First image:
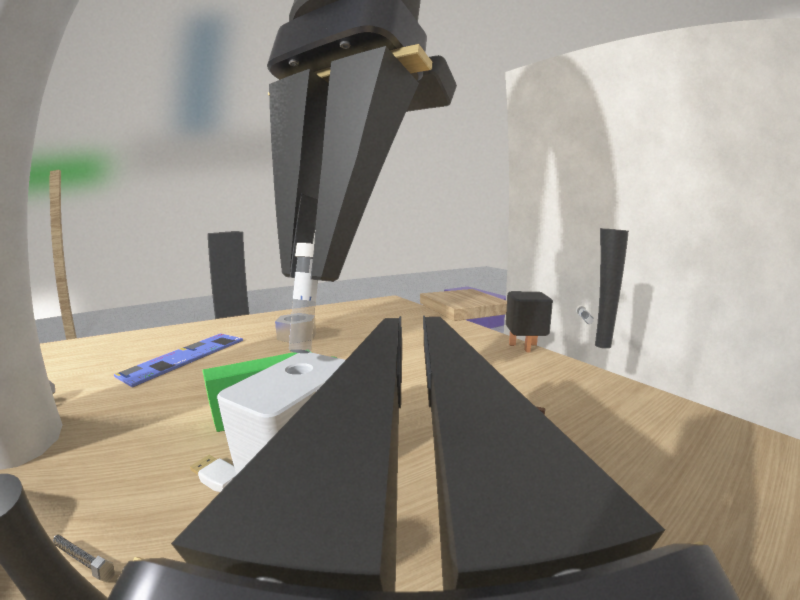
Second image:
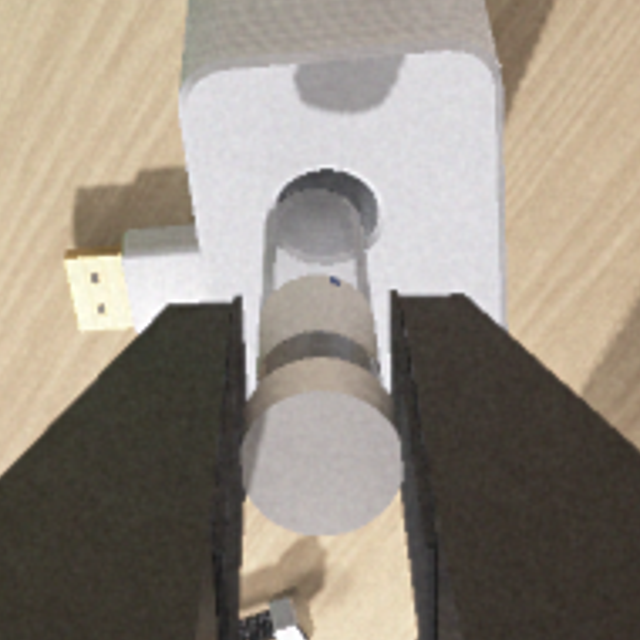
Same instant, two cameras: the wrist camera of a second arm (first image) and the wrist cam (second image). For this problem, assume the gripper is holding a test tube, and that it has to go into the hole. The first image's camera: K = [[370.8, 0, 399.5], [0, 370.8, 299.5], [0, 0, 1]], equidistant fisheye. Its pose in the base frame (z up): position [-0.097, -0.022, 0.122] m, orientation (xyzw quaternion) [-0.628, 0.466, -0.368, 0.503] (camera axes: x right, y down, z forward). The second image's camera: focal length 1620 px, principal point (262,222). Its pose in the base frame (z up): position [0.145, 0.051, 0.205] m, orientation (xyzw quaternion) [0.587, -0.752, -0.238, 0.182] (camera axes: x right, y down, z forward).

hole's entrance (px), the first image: (298,368)
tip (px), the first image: (299,351)
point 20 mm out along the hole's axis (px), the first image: (295,328)
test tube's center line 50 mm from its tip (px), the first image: (310,247)
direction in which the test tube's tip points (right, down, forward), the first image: [-0.11, 0.99, 0.01]
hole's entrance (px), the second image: (326,217)
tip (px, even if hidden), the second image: (313,232)
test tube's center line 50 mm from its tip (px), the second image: (321,458)
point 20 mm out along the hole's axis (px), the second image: (331,326)
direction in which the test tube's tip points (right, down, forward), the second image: [0.02, -0.36, 0.93]
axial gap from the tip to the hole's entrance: 7.6 mm
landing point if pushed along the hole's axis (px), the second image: (312,193)
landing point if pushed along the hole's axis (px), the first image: (301,365)

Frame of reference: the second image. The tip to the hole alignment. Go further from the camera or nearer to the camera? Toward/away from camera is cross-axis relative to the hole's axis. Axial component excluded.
further

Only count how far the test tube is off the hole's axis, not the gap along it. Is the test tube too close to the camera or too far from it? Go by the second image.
Too close

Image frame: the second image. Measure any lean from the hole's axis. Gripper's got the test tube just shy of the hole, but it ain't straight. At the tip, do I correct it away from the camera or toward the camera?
Toward

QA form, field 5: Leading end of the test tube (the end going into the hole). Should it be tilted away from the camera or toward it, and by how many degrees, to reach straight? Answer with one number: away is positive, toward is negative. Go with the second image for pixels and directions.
-13.8°

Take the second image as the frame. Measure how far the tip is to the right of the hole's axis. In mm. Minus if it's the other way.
-1.5

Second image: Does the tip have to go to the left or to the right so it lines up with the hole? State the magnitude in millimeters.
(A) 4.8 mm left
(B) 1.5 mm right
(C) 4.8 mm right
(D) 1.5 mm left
B

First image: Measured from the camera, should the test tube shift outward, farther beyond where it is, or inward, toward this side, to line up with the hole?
Inward

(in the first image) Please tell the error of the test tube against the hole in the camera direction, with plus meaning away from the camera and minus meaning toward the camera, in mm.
+3.4 mm
